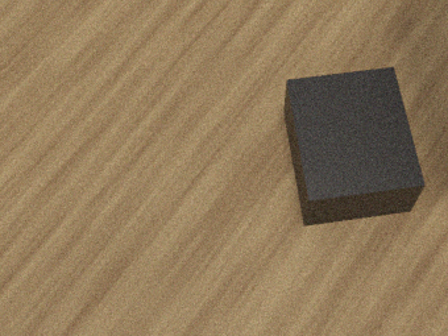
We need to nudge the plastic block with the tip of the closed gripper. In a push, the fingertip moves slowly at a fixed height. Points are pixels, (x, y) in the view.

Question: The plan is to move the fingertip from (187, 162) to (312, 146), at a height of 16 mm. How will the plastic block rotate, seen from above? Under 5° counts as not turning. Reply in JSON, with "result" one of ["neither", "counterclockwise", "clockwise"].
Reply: {"result": "neither"}
